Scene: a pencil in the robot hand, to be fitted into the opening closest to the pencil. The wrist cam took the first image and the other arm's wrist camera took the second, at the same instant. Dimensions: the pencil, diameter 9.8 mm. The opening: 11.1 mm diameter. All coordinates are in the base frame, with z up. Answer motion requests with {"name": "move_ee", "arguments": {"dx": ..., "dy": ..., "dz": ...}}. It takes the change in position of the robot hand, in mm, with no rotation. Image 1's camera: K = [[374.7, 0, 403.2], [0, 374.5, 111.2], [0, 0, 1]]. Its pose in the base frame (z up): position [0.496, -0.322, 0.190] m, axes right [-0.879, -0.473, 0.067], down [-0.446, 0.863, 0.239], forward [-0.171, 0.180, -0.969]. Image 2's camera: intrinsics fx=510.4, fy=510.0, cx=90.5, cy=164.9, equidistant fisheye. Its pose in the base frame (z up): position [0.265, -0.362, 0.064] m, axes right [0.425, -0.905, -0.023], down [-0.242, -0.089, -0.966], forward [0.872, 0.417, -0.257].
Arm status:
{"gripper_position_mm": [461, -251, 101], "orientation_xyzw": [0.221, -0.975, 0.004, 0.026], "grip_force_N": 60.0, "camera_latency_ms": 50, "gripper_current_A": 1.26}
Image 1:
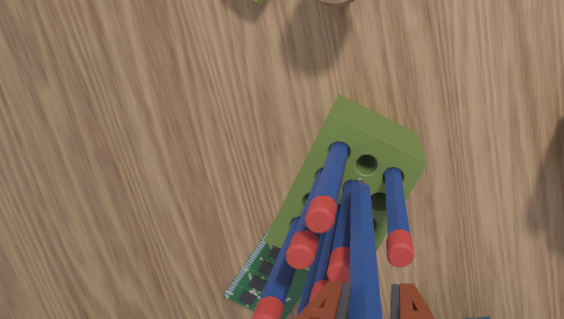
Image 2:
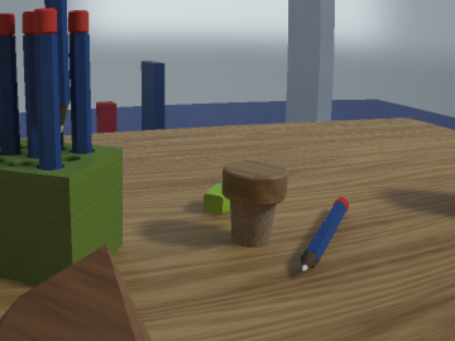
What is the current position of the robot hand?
[461, -251, 101]
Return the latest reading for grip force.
60.0 N
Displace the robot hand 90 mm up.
{"name": "move_ee", "arguments": {"dx": 0, "dy": 0, "dz": 90}}
